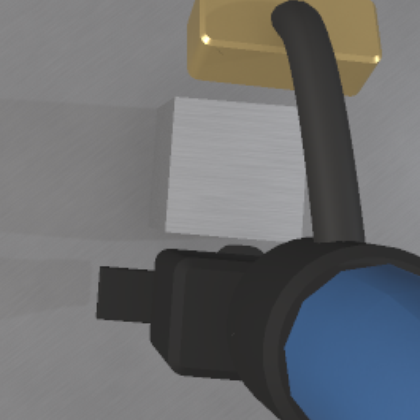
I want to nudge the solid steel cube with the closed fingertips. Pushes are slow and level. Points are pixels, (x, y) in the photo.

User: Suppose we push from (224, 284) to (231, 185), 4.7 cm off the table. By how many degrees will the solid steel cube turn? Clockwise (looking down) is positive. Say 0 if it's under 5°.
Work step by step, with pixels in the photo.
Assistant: In the photo, it goes mostly up.
The center of mass is at (224, 171). Projected to the push's height, it's at (231, 170).
The push's line passes through the center of mass.
Pushing up, through the center of mass, slides it with almost no turn.
Answer: 0
